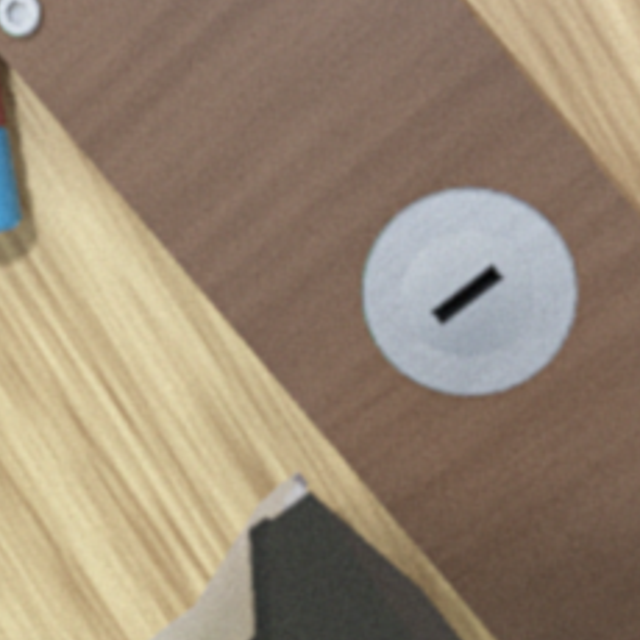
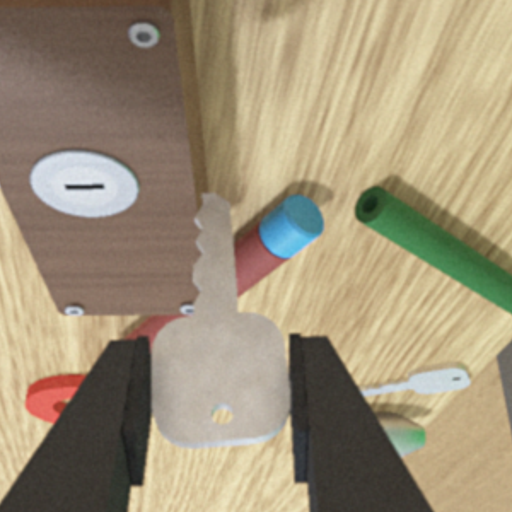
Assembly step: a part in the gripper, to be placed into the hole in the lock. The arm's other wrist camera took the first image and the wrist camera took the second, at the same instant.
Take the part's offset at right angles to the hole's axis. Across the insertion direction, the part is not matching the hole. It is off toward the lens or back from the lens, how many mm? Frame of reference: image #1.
Back from the lens, 27 mm.
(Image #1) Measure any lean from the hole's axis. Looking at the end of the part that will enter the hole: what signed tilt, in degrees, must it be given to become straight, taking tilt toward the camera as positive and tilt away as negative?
-4°
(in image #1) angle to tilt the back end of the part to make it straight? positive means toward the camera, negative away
+4°
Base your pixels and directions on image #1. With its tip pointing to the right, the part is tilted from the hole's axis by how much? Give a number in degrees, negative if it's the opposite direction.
+2
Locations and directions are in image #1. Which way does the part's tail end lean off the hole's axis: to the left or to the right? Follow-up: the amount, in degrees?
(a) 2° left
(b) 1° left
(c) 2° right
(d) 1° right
a
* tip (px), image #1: [295, 483]
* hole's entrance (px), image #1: [466, 294]
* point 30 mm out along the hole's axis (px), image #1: [453, 362]
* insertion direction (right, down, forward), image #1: [0.24, -0.24, 0.94]
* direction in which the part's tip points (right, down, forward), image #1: [0.30, -0.28, 0.91]
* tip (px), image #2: [208, 196]
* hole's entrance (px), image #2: [84, 186]
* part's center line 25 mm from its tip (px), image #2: [215, 296]
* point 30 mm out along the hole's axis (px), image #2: [68, 303]
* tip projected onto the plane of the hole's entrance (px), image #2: [209, 173]
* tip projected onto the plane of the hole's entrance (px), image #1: [304, 465]
